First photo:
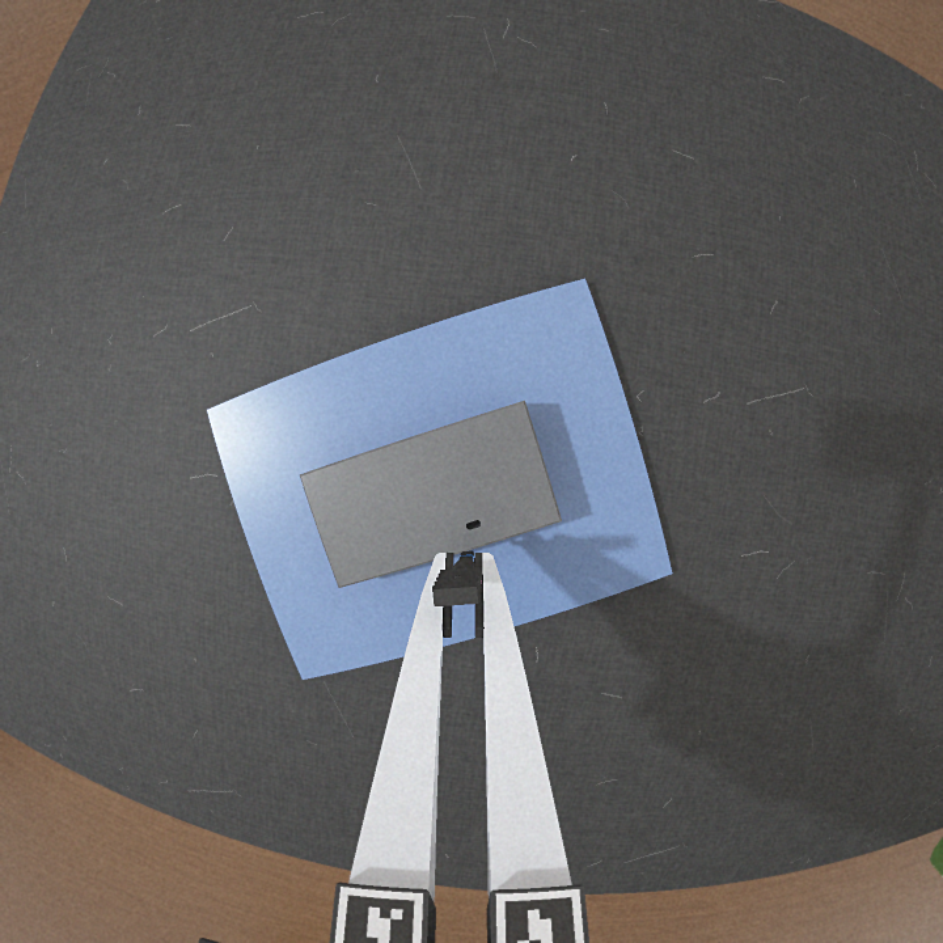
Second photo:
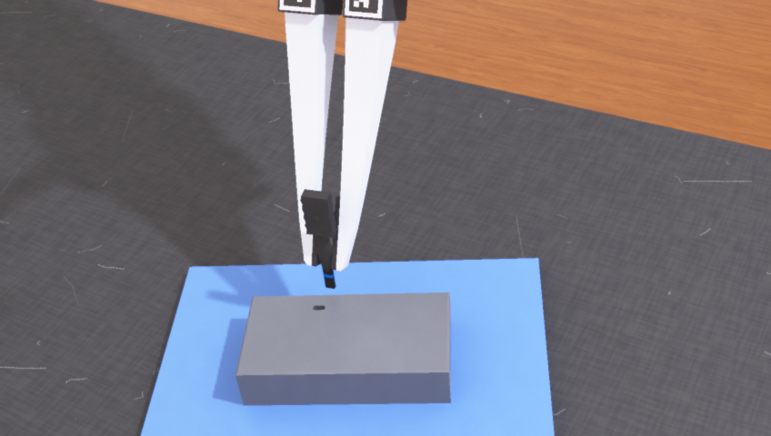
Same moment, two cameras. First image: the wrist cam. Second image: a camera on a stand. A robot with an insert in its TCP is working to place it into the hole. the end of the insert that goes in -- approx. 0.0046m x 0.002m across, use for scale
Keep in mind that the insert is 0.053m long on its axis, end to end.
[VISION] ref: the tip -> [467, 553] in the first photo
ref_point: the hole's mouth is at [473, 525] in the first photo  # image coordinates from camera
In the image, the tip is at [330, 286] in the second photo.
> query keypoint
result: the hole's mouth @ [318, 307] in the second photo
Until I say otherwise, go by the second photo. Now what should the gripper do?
Tilt the insert's rear end 2° away from the camera, pivoting on its tip. Turn it 13° counterclockwise, as seen from its rear end. Move the insert 6.5 mm left and 7.2 mm toward the camera. Then guide it straight in.

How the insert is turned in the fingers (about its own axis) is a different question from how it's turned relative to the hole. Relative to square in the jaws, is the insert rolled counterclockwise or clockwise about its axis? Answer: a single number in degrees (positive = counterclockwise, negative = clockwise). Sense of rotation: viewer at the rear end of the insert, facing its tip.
5

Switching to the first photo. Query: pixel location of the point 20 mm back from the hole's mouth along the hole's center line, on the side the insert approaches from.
[472, 536]

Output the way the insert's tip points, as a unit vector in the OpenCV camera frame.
[0.05, -0.05, 1.00]

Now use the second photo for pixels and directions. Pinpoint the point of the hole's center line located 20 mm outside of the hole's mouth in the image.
[312, 274]

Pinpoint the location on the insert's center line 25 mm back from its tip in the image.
[323, 245]

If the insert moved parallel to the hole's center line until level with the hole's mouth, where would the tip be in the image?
[331, 293]

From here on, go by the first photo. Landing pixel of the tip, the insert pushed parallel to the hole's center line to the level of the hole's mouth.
[468, 551]

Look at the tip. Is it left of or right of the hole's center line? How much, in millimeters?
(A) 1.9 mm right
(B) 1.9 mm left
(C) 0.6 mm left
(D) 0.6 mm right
B

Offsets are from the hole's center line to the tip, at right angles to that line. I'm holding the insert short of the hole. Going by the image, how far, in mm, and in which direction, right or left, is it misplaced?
1.9 mm, left
